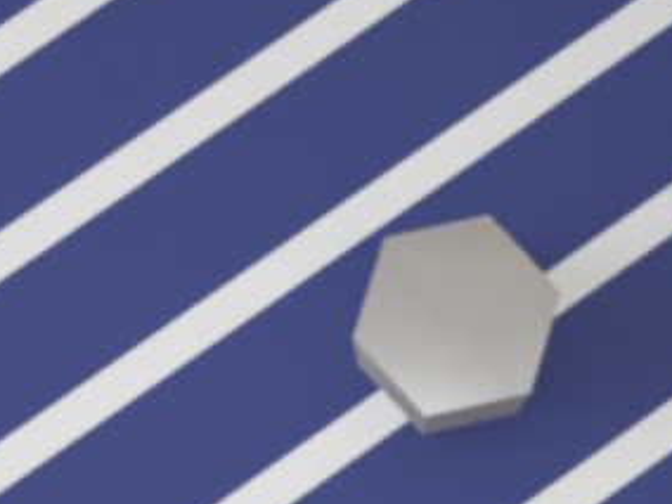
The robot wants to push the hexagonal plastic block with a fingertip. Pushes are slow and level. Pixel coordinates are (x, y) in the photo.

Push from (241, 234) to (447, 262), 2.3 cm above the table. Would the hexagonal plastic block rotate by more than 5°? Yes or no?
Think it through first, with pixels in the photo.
In the photo, it goes mostly right.
The center of mass is at (454, 330).
The push's line passes above the center of mass.
Pushing right, above the center of mass, turns it clockwise.
Answer: Yes
